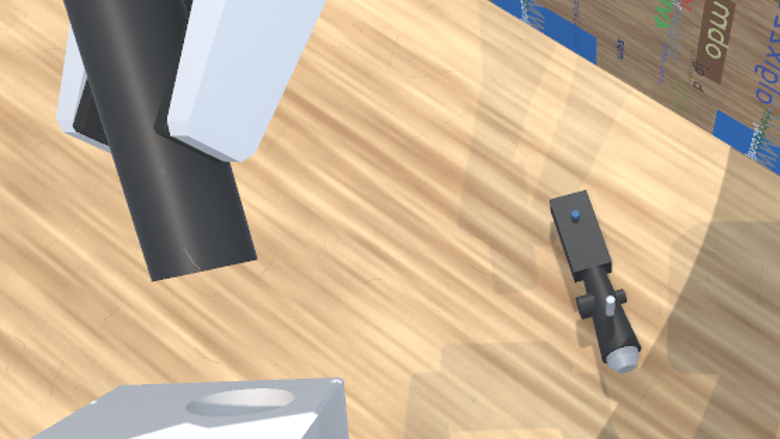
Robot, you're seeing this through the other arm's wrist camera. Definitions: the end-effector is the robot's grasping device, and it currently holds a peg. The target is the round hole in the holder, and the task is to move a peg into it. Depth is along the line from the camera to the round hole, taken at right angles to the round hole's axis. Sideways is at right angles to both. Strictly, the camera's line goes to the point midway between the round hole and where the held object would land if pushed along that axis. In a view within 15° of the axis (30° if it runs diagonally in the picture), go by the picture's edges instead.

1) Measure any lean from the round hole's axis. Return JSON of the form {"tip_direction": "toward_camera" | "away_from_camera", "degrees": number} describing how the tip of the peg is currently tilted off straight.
{"tip_direction": "toward_camera", "degrees": 6}
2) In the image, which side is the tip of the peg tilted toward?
Right
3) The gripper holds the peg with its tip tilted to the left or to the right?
The tip is tilted to the right.
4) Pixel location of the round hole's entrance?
[241, 401]
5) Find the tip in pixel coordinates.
[205, 270]
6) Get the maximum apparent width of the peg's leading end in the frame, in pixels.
108
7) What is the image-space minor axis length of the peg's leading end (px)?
1
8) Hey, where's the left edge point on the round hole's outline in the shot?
[185, 408]
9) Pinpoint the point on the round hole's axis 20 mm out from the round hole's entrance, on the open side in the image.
[220, 232]
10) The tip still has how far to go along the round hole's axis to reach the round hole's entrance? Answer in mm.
15.8 mm
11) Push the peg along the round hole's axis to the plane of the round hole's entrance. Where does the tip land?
[223, 402]
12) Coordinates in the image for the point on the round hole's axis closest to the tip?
[225, 269]
